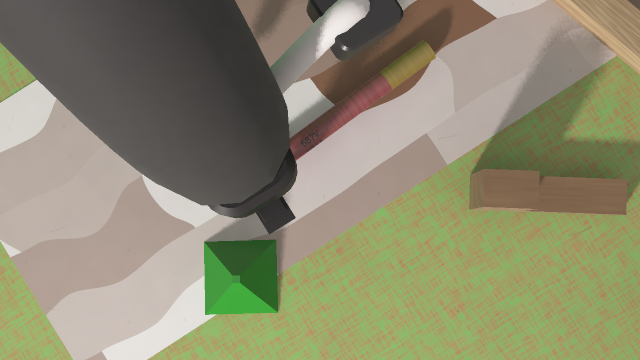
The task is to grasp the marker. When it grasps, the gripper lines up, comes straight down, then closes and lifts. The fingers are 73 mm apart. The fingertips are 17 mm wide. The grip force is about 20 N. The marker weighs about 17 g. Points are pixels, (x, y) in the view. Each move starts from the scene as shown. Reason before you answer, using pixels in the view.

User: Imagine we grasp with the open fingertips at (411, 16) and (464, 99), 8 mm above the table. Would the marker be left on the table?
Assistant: Way in: clear.
The fingers overlap it by 8 mm from their tips.
Width at the pads: 15 mm
Once gripped, the pads press on it head-on.
Weight: about 17 g
Center of mass: (353, 105), 68 mm horizontally from the middle of where it's gripped
The pads can hold that.
Answer: No.

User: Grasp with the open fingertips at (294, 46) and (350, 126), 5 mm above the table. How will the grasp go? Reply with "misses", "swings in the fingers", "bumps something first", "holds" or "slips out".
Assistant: Way in: clear.
The fingers overlap it by 11 mm from their tips.
Width at the pads: 19 mm
Once gripped, the pads press on it head-on.
Weight: about 17 g
Center of mass: (353, 105), 11 mm horizontally from the middle of where it's gripped
The pads can hold that.
Answer: holds
